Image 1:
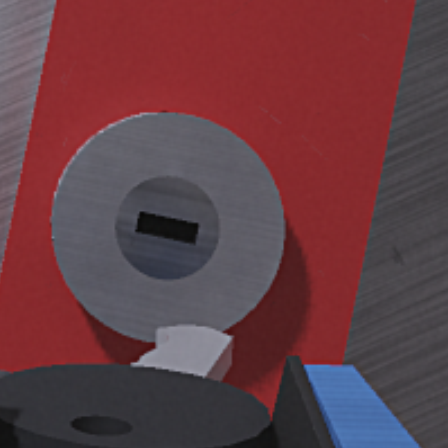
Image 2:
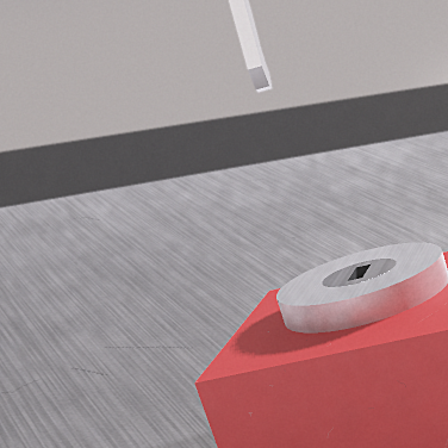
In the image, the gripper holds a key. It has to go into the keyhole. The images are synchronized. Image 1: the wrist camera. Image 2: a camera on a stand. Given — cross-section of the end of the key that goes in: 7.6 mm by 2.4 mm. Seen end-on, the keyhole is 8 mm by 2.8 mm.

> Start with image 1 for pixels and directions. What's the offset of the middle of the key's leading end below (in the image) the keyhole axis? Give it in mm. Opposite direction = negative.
6.5
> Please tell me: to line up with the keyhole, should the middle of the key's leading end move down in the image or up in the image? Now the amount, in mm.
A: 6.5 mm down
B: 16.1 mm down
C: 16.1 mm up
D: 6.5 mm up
D
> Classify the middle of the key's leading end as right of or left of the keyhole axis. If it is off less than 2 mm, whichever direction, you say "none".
none
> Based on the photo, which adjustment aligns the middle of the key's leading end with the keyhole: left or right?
right
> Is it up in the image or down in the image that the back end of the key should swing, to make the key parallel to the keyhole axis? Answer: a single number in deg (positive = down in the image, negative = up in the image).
0.1
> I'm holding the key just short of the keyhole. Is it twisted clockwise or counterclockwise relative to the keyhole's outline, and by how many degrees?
Counterclockwise, 9.8 degrees.
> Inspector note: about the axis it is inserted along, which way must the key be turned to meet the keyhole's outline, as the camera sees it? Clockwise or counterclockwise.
clockwise
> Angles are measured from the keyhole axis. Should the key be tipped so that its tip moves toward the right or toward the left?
Its tip should move toward the left.
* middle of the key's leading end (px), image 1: (197, 338)
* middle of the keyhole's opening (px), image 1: (167, 227)
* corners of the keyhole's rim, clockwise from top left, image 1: (139, 211), (199, 223), (195, 244), (135, 232)
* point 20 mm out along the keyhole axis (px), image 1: (189, 249)
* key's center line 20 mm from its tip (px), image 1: (151, 392)
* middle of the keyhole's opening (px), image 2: (359, 272)
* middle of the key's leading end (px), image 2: (263, 89)
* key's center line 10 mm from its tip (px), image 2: (248, 31)
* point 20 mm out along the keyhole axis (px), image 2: (326, 164)
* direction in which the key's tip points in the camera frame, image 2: [0.26, 0.96, 0.02]
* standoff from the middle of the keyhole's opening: 34.7 mm
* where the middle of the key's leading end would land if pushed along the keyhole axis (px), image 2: (324, 280)
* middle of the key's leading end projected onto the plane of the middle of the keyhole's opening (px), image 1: (156, 277)
